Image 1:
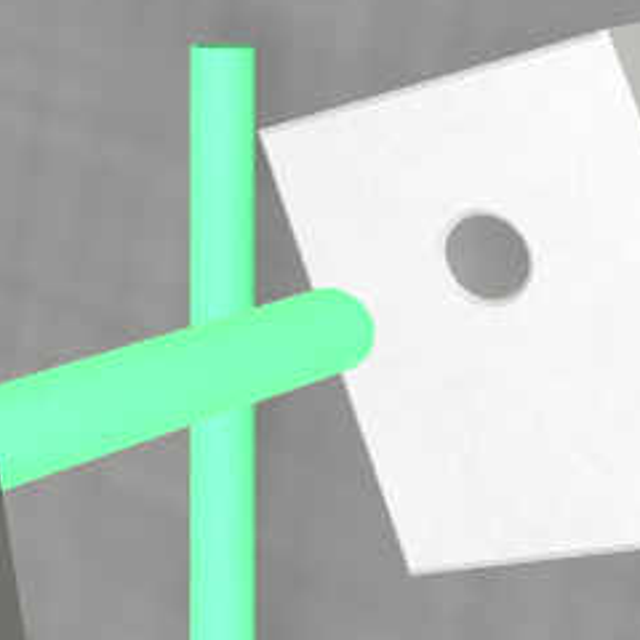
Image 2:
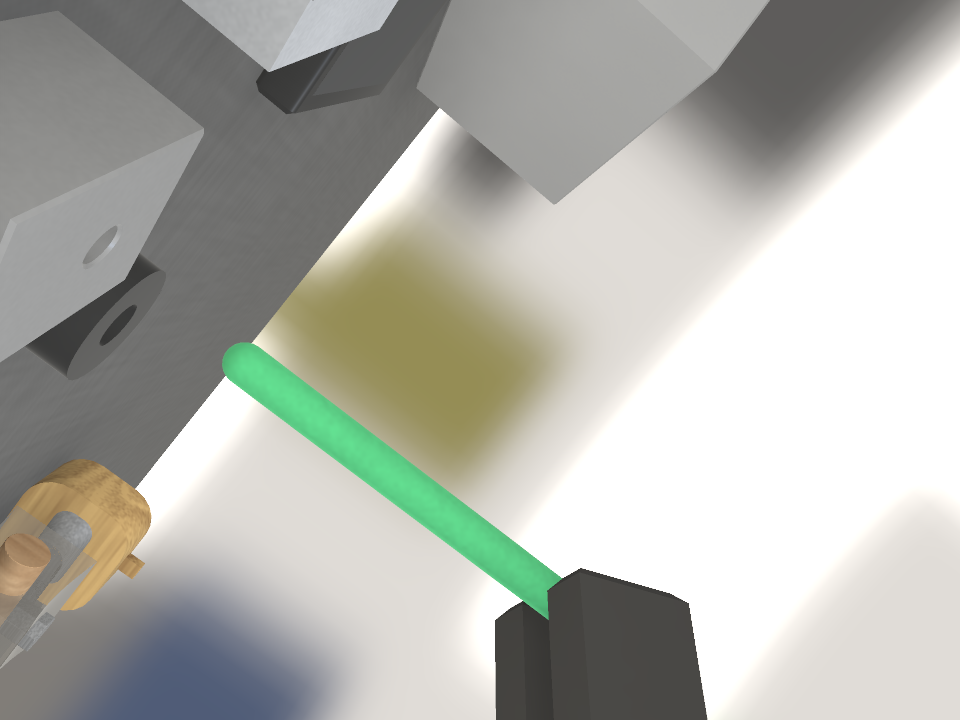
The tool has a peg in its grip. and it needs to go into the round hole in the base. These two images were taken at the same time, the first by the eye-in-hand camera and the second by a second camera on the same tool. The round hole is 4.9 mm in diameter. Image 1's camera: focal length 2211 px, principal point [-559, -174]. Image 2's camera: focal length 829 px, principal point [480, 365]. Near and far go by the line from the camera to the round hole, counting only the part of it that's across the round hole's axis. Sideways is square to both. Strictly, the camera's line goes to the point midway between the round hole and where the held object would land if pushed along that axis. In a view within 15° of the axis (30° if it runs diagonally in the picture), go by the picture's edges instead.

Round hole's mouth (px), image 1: [484, 258]
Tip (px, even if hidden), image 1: [351, 323]
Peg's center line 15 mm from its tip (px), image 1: [193, 374]
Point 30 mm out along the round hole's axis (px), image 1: [197, 345]
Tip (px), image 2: [227, 350]
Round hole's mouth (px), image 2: [102, 246]
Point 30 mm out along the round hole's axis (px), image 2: [346, 433]
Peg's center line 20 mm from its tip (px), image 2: [386, 471]
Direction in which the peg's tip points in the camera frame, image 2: [-0.78, -0.62, -0.13]
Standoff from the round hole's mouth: 15.6 mm
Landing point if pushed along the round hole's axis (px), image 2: [95, 250]
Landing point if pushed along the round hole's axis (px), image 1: [488, 279]
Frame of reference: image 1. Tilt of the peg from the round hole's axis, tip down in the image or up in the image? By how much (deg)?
0.2 degrees up
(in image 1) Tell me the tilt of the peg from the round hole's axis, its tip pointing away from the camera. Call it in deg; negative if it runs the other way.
-0.5
